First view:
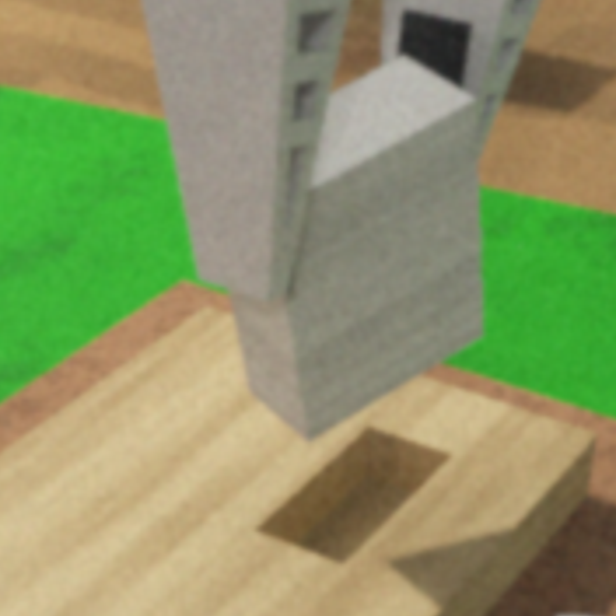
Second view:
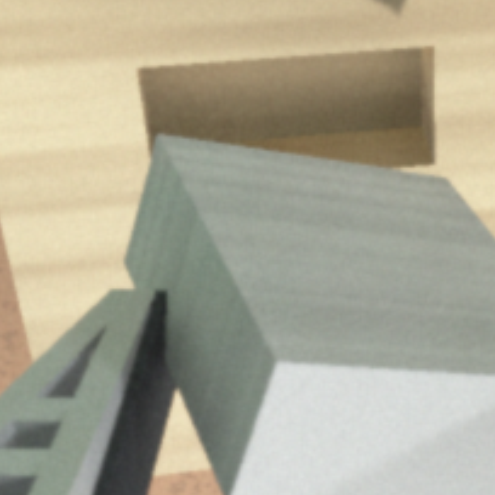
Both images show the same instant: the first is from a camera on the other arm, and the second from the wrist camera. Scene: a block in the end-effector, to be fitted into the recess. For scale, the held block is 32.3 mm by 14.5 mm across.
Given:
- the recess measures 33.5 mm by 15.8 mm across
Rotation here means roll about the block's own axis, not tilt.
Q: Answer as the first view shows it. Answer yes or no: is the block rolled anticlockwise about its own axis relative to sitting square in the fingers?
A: no
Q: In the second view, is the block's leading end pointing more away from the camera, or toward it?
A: away
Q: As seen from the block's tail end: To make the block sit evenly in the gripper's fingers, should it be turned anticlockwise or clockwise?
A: anticlockwise
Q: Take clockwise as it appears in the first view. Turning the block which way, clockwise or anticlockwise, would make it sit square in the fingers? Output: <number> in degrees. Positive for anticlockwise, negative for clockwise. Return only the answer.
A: 21
